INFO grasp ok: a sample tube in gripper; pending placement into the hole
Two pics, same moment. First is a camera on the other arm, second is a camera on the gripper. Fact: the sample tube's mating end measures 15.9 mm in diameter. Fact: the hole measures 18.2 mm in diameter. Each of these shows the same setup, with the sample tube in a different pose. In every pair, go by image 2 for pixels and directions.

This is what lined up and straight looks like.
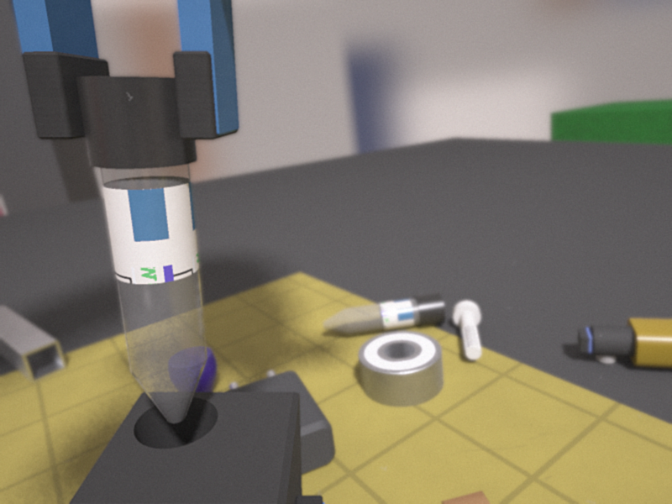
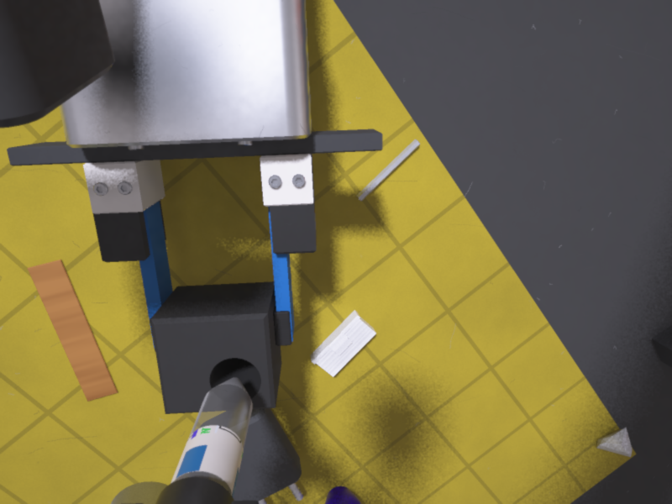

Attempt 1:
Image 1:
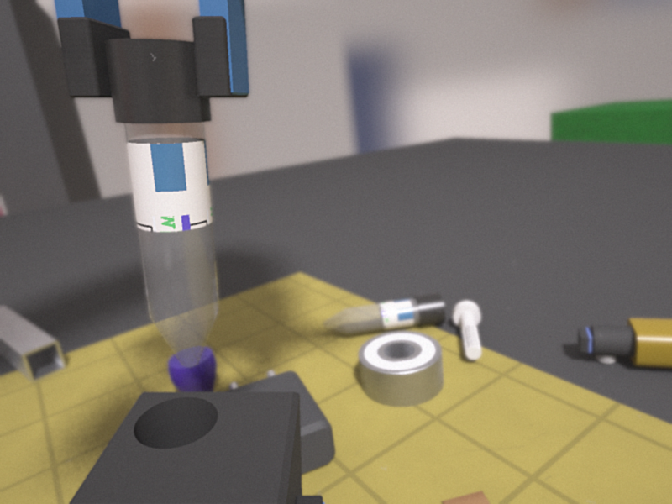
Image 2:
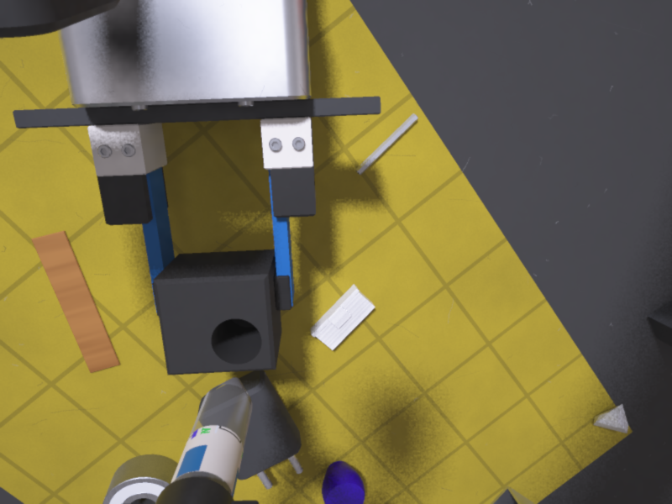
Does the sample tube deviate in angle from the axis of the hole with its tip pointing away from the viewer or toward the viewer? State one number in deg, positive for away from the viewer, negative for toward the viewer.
0
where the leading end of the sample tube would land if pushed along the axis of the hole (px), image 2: [238, 371]
